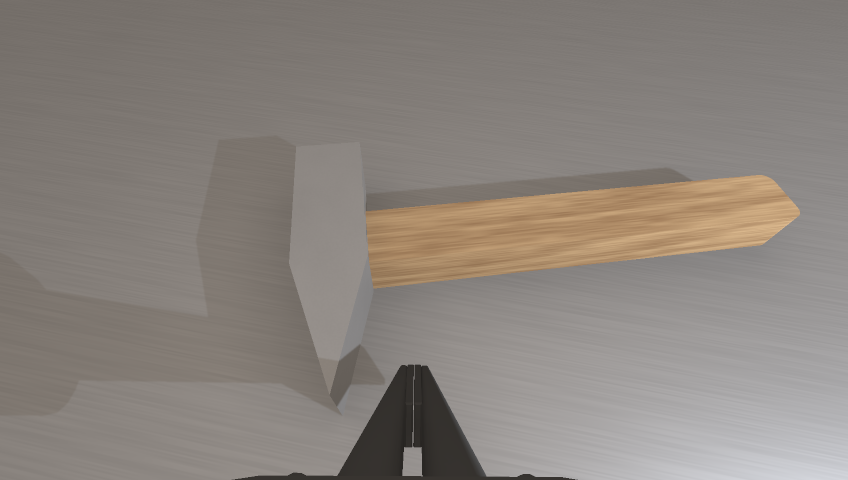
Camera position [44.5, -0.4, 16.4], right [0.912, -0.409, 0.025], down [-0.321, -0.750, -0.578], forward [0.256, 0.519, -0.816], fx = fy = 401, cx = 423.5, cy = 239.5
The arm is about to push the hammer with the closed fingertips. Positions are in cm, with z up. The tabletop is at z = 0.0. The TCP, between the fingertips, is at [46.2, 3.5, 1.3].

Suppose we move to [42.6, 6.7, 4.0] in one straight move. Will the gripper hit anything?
Yes
